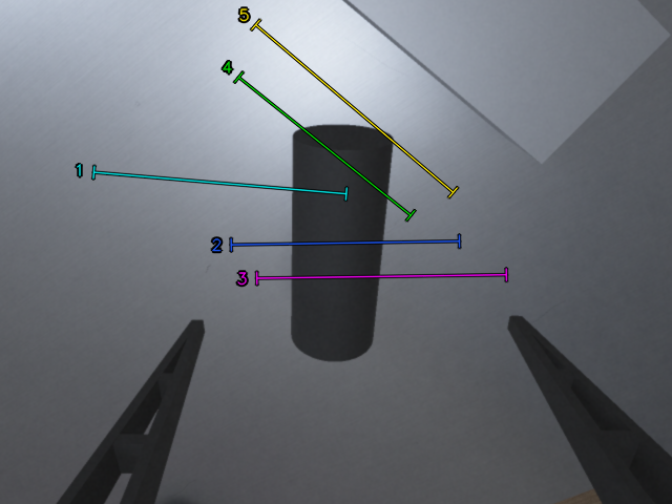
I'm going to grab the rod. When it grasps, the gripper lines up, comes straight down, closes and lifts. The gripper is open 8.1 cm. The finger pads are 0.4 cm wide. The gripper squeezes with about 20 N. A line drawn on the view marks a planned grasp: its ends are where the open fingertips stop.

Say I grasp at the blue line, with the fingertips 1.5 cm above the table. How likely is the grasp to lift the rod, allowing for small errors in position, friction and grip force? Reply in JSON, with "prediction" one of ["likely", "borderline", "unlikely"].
{"prediction": "likely"}
